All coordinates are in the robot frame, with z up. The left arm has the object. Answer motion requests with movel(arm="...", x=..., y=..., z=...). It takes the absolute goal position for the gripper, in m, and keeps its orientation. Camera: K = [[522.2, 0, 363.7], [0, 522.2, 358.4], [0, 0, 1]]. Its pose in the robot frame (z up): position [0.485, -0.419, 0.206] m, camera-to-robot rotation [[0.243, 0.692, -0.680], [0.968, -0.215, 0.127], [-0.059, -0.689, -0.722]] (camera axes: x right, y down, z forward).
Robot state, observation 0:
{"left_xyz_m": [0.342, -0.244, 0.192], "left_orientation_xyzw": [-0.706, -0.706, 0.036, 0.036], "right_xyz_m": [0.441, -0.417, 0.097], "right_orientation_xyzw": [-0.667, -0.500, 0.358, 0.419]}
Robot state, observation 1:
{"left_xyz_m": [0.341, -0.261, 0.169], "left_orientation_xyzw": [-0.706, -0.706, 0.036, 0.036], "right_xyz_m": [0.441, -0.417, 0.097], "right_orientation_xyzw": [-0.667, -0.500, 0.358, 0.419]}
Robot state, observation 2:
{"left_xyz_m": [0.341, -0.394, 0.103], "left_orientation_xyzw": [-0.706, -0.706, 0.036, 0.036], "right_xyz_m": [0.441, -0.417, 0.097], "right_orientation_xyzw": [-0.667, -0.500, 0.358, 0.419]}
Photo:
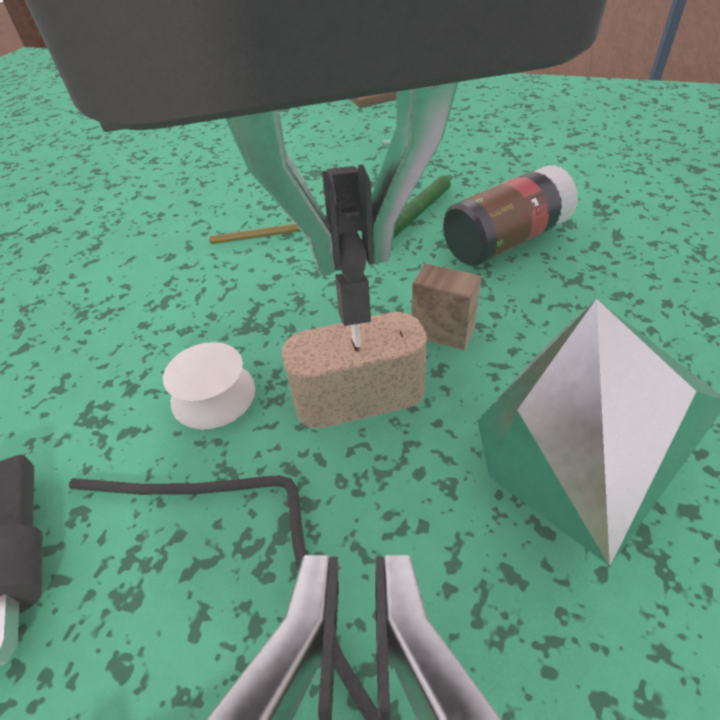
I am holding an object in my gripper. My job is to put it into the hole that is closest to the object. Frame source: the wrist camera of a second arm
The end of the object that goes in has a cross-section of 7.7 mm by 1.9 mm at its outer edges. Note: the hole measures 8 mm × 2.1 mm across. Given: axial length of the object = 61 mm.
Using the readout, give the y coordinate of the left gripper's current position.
-0.394 m

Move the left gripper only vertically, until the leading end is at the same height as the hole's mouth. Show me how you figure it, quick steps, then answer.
Now at [0.341, -0.394, 0.103]
Move by [0.000, 0.000, -0.003]
x: 0.341 + 0.000 = 0.341
y: -0.394 + 0.000 = -0.394
z: 0.103 - 0.003 = 0.100
Final answer: movel(arm="left", x=0.341, y=-0.394, z=0.100)
